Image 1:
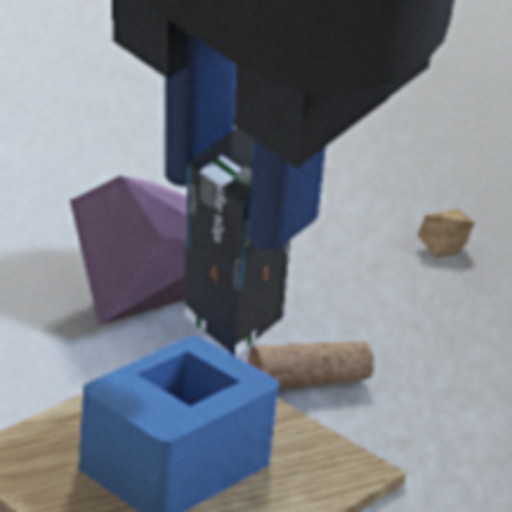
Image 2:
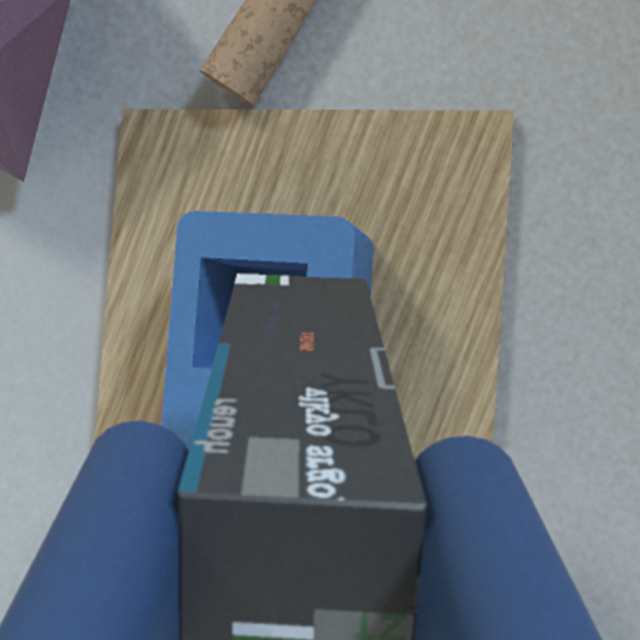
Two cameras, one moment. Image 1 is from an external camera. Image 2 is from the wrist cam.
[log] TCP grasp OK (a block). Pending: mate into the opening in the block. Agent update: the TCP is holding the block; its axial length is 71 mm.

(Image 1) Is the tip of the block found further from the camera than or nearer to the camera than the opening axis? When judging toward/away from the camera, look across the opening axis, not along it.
Nearer

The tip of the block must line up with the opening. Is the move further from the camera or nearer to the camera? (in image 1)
Further

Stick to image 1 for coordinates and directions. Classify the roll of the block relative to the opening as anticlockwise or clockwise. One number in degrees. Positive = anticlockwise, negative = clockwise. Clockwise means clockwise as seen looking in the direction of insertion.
0

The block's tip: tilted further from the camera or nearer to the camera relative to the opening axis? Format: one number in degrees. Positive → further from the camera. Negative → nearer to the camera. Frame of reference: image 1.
23

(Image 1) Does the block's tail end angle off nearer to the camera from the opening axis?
Yes

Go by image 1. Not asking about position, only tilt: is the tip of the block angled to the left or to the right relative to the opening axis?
Right

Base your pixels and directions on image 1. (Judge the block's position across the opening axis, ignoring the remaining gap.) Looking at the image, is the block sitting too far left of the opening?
No

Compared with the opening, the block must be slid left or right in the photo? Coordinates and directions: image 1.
Left

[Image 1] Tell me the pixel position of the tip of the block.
[233, 317]

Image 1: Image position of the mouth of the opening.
[188, 377]

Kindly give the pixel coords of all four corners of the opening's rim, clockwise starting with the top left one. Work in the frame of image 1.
[136, 374], [187, 350], [241, 381], [190, 406]

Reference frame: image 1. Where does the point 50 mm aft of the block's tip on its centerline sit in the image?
[239, 212]

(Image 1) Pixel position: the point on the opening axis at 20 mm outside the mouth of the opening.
[193, 325]

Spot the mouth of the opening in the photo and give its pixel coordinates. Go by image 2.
[249, 316]

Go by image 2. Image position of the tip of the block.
[299, 336]

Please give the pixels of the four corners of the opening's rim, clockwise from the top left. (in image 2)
[200, 257], [307, 263], [299, 377], [192, 367]

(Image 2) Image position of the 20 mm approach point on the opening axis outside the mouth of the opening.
[220, 314]

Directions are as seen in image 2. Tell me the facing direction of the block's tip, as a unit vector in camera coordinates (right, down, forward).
[0.07, -0.28, 0.96]

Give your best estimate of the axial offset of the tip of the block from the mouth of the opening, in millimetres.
32.7 mm

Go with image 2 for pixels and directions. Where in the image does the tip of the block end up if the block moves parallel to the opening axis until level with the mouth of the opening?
[332, 335]

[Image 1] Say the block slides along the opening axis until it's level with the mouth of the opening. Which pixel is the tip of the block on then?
[225, 405]

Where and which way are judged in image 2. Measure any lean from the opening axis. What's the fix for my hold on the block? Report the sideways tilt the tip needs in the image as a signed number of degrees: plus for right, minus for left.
12°
